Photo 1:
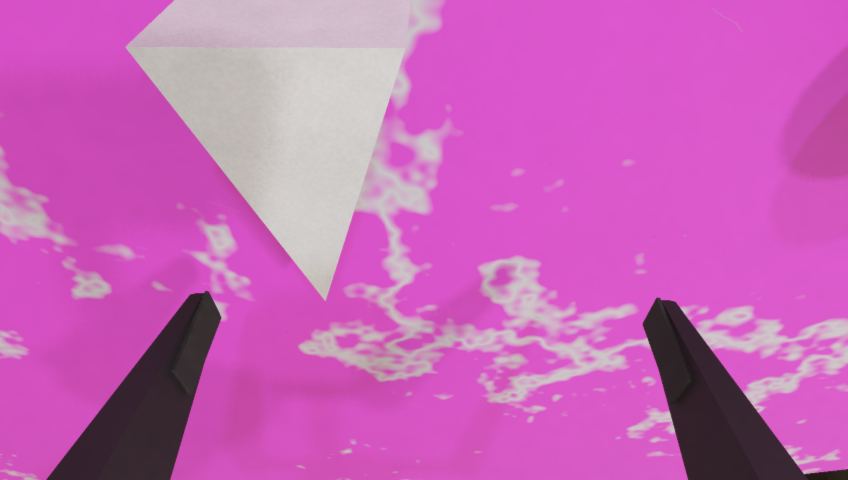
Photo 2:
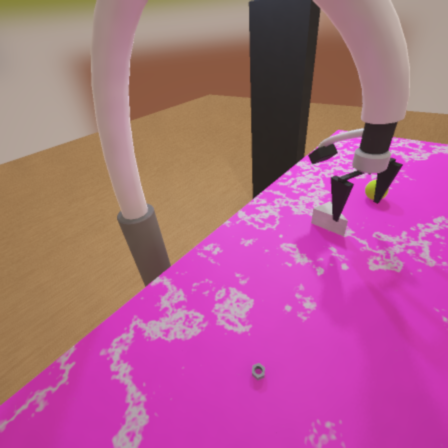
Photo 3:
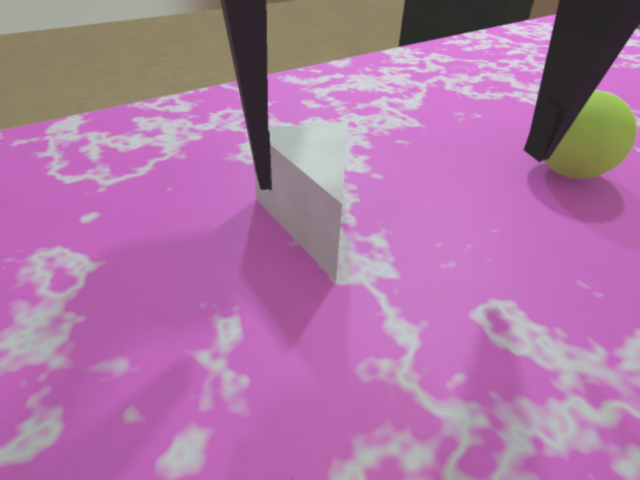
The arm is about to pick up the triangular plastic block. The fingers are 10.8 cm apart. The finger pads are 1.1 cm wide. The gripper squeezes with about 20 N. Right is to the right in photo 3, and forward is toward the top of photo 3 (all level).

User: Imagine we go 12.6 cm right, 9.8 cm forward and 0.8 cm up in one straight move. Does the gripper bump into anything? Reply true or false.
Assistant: false
